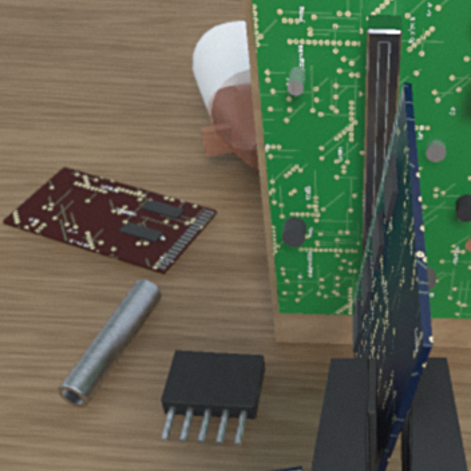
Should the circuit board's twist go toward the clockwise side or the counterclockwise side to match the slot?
counterclockwise
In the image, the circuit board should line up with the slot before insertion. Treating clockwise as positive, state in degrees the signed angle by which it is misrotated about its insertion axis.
+8°
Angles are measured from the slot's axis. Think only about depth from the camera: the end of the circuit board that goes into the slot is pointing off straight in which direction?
Toward the camera
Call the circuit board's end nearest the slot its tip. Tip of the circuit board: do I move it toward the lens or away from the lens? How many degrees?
Away from the lens, 5°
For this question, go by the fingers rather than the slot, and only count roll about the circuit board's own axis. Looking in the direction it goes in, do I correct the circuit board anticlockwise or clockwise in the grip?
anticlockwise
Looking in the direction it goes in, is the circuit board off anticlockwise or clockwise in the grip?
clockwise
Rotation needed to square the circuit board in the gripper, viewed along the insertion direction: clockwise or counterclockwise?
Counterclockwise
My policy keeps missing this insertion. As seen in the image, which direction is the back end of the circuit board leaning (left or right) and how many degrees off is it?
Right, 2 degrees
